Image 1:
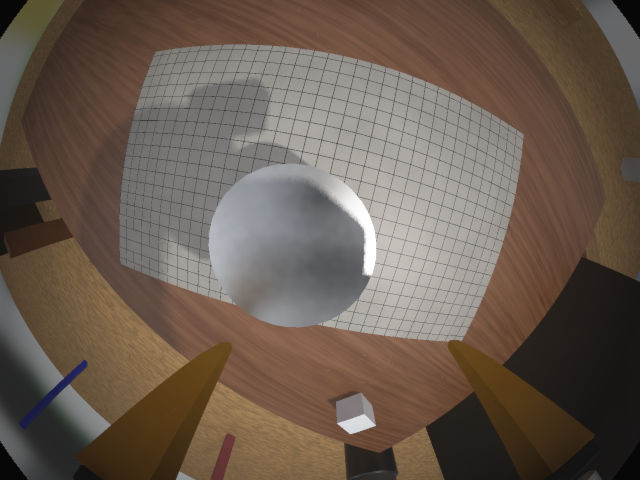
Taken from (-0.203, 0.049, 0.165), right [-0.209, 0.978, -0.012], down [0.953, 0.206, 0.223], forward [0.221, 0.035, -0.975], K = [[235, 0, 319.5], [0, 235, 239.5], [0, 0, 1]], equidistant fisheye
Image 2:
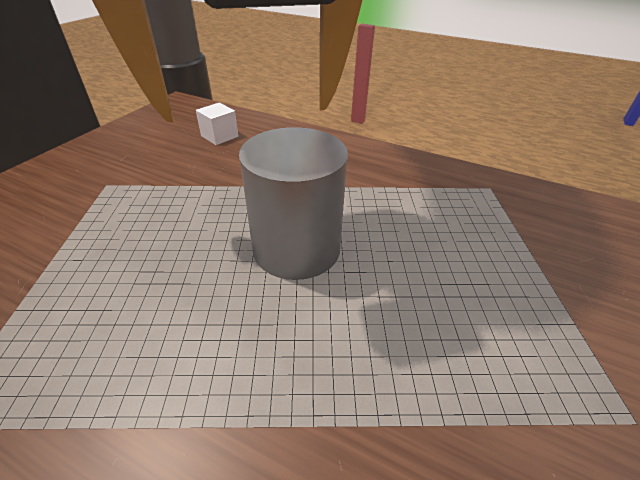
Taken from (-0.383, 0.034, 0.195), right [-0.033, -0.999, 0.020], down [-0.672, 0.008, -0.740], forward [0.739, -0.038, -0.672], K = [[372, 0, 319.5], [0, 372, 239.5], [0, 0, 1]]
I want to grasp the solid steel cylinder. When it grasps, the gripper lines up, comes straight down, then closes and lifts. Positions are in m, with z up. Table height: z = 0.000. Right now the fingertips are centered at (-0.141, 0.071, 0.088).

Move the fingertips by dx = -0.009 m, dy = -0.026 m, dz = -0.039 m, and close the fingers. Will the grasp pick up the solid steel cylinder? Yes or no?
No

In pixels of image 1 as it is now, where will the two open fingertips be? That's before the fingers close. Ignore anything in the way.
(214, 279) and (384, 284)

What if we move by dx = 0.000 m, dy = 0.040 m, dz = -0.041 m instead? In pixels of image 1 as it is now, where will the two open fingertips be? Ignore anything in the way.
(321, 317) and (467, 309)

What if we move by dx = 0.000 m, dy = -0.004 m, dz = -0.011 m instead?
(232, 328) and (433, 329)

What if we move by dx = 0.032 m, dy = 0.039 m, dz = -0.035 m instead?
(309, 362) and (451, 352)

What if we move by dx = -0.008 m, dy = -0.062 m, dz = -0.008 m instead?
(133, 284) and (319, 300)
